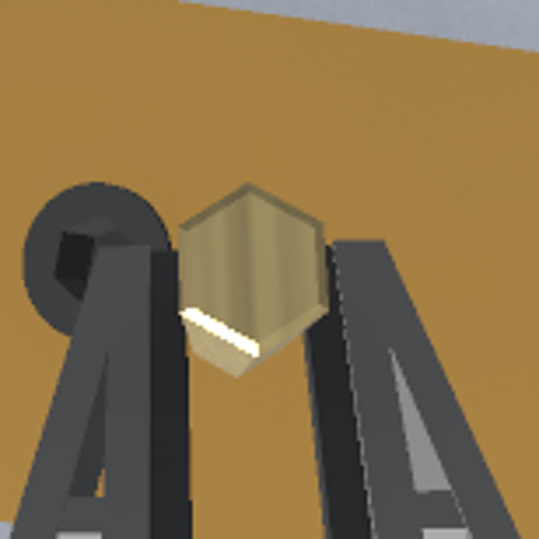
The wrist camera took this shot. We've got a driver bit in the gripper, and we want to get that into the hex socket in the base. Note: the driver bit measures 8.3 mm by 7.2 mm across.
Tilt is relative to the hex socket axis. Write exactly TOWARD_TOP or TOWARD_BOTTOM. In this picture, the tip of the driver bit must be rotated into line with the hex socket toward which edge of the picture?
TOWARD_TOP

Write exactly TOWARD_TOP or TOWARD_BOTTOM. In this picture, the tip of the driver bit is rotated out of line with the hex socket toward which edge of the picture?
TOWARD_BOTTOM

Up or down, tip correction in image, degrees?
Up 3°

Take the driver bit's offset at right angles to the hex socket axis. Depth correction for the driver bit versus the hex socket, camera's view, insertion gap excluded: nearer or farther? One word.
farther

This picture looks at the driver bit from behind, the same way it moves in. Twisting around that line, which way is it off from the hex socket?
Counterclockwise.

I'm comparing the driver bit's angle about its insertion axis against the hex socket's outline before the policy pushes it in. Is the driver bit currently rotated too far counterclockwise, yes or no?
Yes.

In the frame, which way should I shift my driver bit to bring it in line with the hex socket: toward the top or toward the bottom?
top

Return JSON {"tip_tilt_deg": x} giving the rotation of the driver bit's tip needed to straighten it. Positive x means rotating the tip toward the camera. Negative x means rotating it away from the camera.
{"tip_tilt_deg": 15}

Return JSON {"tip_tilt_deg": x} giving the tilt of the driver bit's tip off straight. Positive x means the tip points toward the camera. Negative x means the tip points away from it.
{"tip_tilt_deg": -15}
